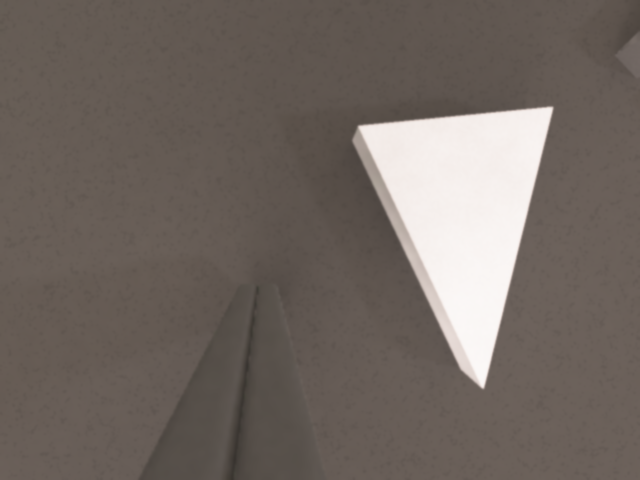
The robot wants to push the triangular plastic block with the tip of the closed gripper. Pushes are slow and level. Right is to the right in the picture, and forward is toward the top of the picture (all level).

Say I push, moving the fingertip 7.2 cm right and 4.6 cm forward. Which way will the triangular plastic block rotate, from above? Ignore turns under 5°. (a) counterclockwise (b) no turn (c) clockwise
c

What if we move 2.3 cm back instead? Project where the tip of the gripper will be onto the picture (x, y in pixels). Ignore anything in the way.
[261, 382]

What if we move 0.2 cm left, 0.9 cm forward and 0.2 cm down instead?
[254, 271]
